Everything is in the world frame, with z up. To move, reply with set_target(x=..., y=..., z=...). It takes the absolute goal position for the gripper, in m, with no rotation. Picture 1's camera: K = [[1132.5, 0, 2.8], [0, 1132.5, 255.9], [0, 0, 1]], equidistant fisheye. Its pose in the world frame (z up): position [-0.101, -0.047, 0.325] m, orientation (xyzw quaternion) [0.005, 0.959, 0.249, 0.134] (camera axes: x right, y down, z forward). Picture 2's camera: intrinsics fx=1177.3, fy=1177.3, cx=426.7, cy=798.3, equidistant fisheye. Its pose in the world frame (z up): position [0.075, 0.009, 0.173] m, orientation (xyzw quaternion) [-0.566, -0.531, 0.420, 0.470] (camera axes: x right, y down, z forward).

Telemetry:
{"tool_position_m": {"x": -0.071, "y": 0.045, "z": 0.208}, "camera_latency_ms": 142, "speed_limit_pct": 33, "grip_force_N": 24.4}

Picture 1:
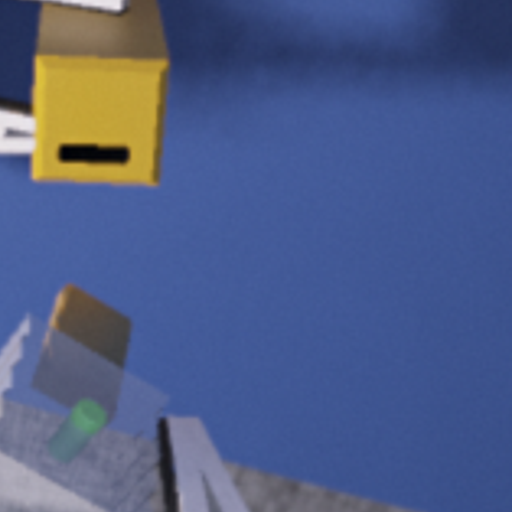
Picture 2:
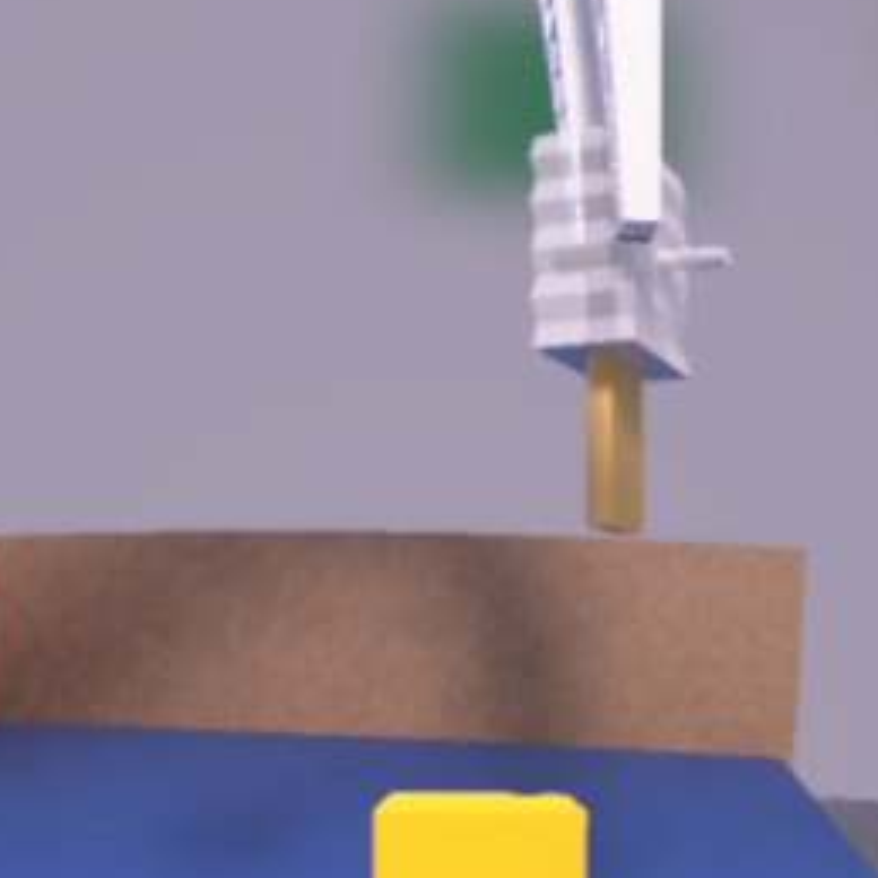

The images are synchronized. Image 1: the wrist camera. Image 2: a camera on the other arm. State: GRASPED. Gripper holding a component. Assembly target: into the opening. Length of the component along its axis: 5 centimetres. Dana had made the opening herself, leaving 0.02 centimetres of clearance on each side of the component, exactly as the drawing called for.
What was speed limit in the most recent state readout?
33%
